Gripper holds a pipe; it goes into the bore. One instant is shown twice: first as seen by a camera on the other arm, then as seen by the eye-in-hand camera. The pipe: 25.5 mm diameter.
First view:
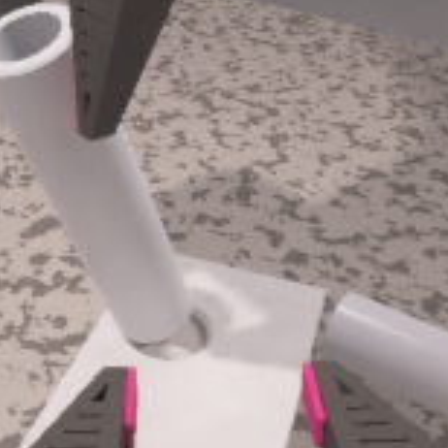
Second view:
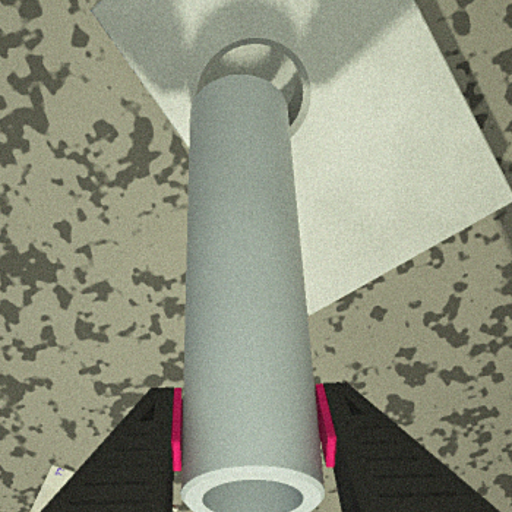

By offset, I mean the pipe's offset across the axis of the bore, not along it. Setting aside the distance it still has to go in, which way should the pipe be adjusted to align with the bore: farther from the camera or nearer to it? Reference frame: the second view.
Nearer
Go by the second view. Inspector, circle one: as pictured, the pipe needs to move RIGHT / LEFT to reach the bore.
Right
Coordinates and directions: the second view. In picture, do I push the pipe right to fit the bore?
Yes
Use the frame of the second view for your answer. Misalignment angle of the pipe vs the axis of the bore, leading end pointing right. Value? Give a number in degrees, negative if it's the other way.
5.4
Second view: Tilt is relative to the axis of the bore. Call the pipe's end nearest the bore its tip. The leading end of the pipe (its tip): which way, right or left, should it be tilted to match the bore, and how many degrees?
Left, 5.4°
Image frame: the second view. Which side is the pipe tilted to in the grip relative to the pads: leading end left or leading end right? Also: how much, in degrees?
1.2° right
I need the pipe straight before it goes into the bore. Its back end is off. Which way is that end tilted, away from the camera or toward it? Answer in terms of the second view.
Away from the camera.
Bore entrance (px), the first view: (167, 328)
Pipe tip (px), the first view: (153, 309)
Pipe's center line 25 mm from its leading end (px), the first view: (130, 261)
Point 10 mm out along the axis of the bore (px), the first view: (169, 304)
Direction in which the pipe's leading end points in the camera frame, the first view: [0.27, 0.61, 0.75]
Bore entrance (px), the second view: (253, 97)
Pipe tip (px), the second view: (238, 115)
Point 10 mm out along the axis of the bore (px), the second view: (256, 107)
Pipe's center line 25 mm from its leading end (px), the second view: (241, 183)
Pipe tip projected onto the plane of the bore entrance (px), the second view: (237, 109)
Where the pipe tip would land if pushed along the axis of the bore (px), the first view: (152, 324)
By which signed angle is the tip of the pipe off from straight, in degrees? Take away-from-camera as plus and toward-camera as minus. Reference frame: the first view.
+15.4°
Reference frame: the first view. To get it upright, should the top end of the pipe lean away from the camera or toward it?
away
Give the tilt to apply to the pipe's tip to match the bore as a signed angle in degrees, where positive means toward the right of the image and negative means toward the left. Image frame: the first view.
-18.0°
